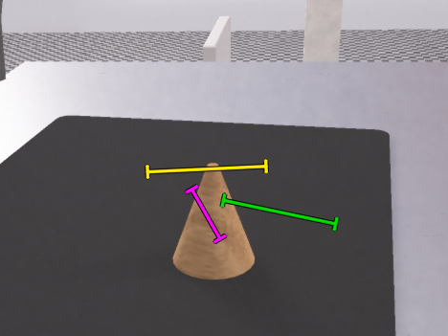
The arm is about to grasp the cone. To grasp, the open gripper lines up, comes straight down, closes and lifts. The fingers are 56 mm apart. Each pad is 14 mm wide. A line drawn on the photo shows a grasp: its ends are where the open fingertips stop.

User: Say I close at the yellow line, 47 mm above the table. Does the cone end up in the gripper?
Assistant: Yes
